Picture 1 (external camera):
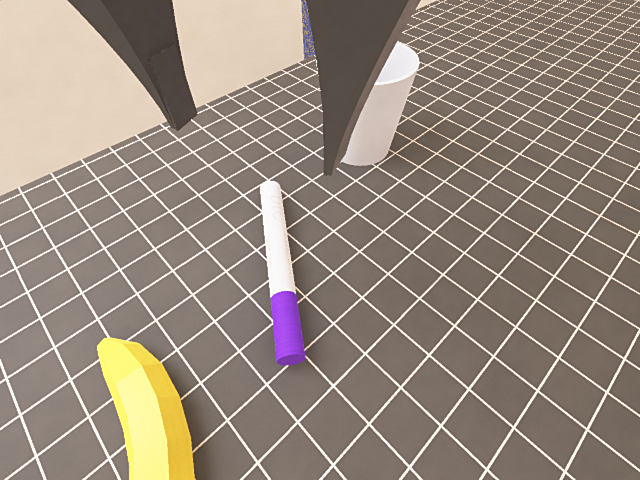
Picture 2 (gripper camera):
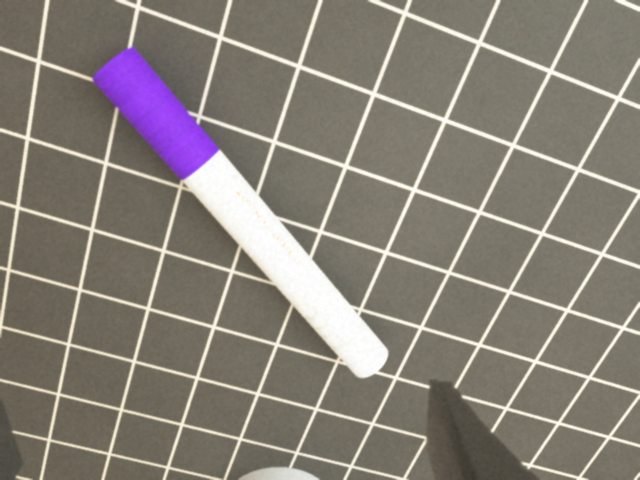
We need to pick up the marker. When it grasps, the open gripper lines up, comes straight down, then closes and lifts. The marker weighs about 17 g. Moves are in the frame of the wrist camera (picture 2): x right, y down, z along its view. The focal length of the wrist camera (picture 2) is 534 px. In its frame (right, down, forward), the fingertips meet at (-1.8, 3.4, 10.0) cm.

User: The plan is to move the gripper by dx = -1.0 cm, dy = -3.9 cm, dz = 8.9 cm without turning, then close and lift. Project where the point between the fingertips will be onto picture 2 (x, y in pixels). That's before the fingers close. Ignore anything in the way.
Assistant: (238, 227)

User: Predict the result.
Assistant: It's held firmly, and lifts cleanly.
